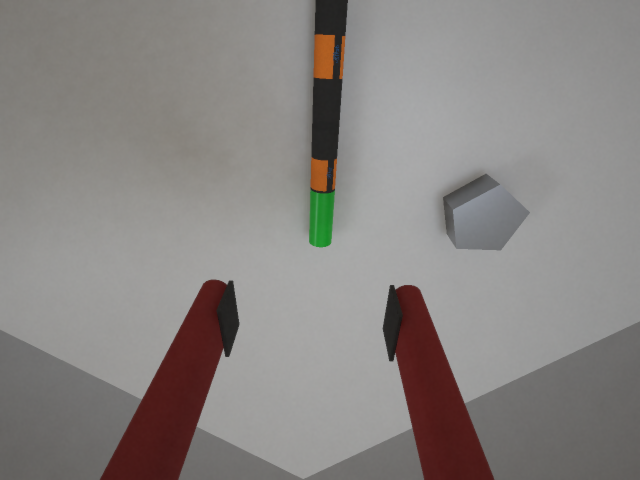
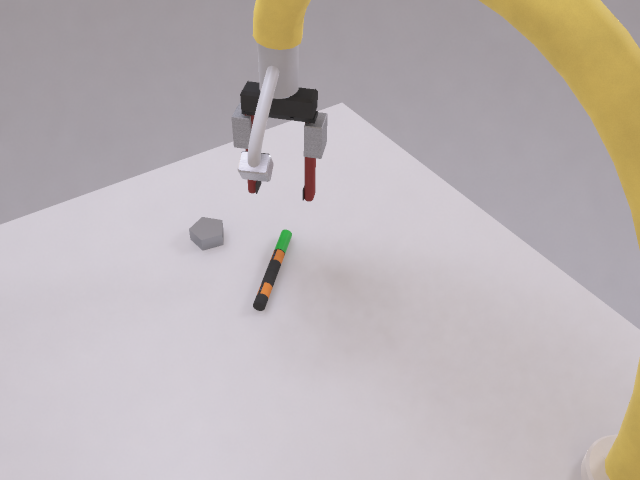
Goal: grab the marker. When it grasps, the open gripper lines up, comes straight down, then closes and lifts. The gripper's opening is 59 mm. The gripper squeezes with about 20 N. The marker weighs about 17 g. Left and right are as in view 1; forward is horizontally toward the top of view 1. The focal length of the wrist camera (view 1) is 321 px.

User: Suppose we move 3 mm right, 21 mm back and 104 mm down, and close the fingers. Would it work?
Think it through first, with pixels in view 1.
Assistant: Open fingertips: [280, 225] and [364, 228]
Their height above the table: 6 mm
Way in: clear.
The fingers overlap it by 10 mm from their tips.
Width at the pads: 15 mm
Once gripped, the pads press on it head-on.
Weight: about 17 g
Center of mass: [324, 142], 61 mm horizontally from the middle of where it's gripped
The pads can hold that.
Answer: Yes.
